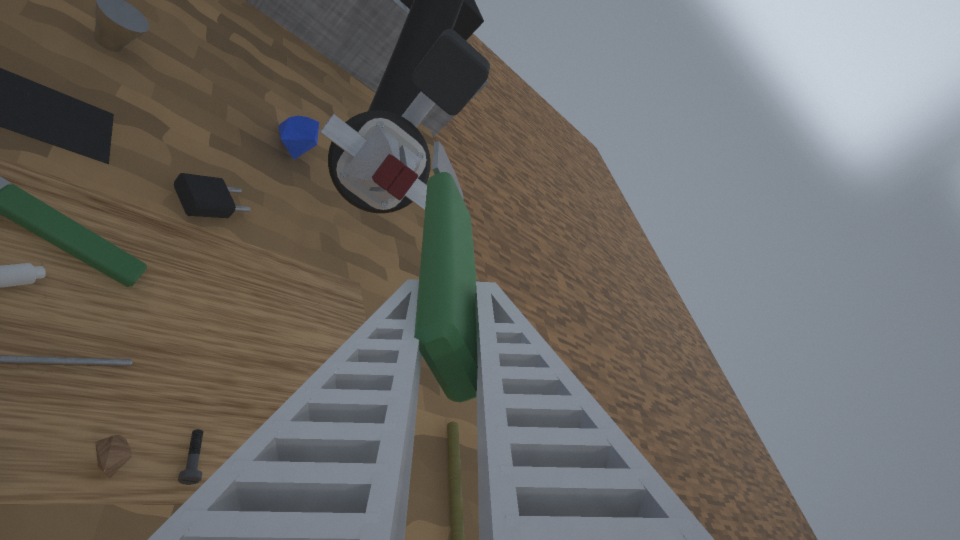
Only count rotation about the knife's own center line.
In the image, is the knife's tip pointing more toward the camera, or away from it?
away
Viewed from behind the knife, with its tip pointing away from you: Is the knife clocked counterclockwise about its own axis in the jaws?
yes
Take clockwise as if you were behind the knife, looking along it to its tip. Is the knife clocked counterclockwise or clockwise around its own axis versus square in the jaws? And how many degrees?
26 degrees counterclockwise
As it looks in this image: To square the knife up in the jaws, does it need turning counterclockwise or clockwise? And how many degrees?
26 degrees clockwise
